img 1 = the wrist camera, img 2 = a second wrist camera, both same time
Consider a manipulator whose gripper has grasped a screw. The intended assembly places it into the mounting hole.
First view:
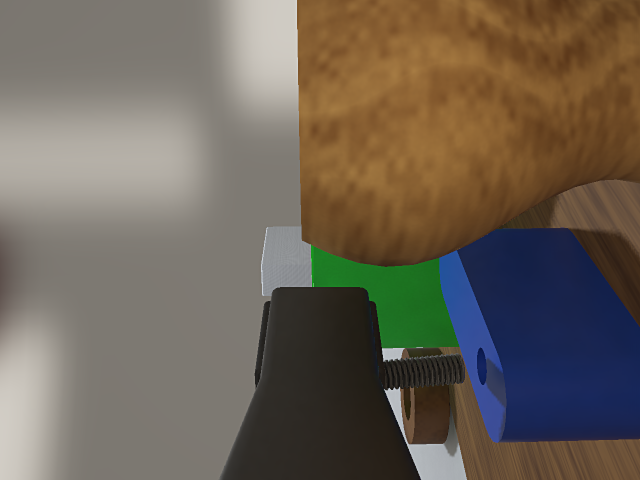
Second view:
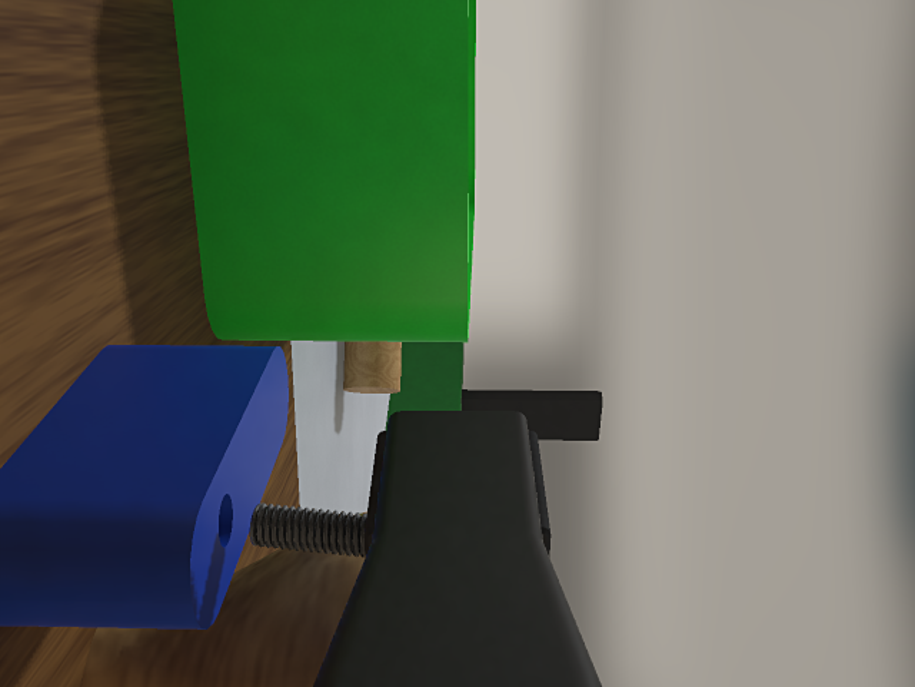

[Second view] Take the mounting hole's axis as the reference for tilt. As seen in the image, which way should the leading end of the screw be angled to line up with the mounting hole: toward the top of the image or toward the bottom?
bottom

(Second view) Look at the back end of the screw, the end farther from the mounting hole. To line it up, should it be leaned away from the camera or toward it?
Away

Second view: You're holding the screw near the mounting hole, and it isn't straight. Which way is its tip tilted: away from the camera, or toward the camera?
away

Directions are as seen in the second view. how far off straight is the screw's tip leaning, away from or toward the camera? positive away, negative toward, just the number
+5°
